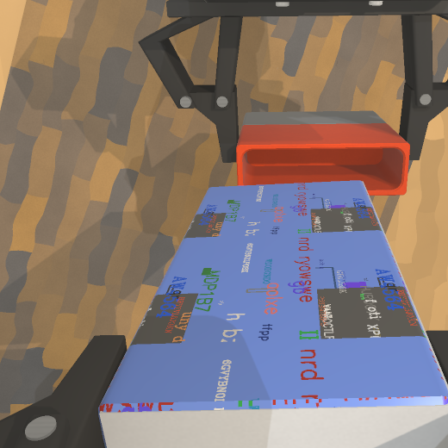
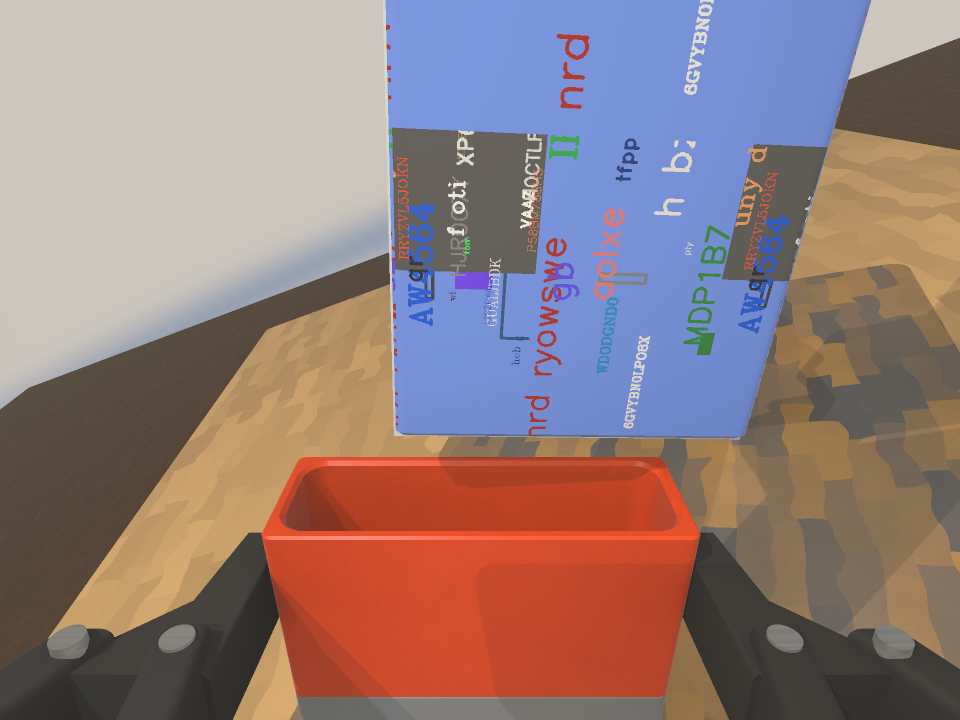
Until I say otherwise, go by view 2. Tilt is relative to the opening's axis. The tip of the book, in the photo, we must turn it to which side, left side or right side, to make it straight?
right
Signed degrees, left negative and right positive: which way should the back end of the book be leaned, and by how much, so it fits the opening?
-3°
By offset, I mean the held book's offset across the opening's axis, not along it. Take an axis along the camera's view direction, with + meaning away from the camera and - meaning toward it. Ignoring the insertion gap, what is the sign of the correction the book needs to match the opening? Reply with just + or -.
-
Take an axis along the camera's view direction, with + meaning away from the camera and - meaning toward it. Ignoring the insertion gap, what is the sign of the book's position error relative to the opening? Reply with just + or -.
+
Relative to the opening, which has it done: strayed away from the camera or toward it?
away
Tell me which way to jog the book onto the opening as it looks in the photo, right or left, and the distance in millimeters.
Left, 15 millimeters
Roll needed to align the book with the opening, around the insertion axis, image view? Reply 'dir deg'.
cw 3
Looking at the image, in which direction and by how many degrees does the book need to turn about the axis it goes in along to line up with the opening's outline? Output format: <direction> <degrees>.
clockwise 3
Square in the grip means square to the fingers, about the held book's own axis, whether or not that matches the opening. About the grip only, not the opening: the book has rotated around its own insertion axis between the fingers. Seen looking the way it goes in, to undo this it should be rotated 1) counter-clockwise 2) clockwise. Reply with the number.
2
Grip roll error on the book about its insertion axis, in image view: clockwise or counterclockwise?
counterclockwise
